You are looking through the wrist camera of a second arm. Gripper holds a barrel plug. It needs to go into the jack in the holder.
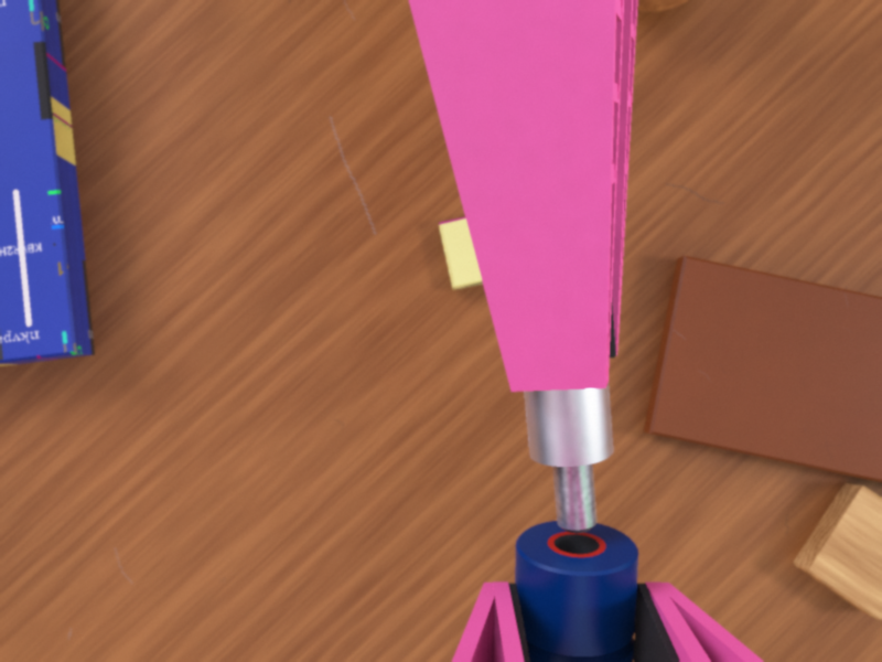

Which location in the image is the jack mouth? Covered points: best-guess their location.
(576, 544)

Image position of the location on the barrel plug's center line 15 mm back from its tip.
(569, 424)

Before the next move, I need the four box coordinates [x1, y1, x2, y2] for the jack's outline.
[553, 534, 599, 554]

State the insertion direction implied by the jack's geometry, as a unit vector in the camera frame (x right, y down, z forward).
[0.00, 0.98, 0.21]

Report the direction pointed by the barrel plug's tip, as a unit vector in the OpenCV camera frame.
[0.11, 0.98, 0.18]

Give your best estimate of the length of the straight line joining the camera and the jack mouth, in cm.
13.1 cm

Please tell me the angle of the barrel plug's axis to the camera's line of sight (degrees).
66 degrees

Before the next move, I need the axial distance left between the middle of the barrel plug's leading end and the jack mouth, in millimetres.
2.0 mm

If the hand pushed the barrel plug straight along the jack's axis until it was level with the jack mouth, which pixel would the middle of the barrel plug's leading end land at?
(577, 540)

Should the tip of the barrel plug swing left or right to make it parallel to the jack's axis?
Left

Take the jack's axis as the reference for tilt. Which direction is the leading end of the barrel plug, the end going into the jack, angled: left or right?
right

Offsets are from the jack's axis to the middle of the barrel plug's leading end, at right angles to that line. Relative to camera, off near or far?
Far
